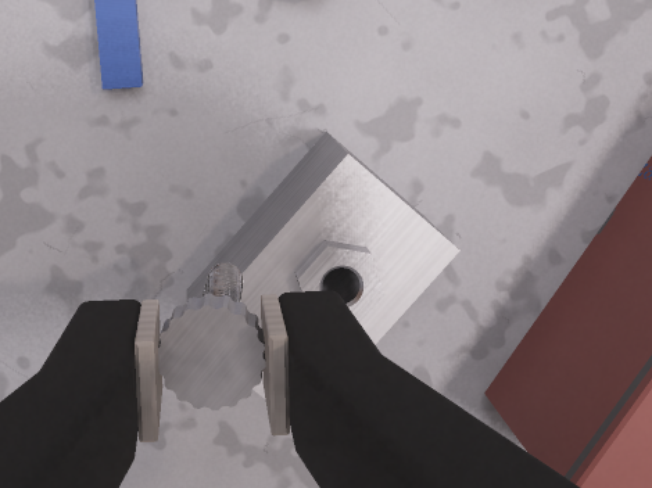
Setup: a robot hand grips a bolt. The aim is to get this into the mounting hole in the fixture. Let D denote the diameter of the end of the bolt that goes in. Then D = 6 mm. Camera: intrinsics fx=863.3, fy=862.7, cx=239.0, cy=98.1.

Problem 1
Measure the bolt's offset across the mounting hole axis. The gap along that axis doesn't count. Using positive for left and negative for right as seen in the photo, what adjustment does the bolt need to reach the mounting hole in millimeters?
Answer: -18.3 mm
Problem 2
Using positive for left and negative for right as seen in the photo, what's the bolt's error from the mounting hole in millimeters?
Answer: +18.3 mm
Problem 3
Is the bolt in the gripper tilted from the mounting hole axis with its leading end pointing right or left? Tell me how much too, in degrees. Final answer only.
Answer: right, 6°
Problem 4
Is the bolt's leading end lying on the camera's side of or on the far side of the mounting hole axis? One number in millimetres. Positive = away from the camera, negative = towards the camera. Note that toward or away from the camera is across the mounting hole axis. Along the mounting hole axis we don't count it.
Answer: -11.4
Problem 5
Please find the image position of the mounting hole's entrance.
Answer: (341, 287)
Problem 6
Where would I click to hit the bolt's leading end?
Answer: (225, 278)
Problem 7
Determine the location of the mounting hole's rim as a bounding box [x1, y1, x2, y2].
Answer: [322, 268, 360, 305]
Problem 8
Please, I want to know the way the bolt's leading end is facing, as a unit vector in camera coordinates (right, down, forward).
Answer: [0.05, -0.14, 0.99]
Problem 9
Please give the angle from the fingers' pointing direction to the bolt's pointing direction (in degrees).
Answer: 5°
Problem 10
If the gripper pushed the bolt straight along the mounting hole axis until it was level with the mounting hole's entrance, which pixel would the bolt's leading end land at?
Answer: (222, 261)
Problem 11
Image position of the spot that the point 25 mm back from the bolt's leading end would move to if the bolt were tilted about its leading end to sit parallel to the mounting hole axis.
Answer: (233, 341)
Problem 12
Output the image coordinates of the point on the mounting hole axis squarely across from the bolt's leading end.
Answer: (351, 305)
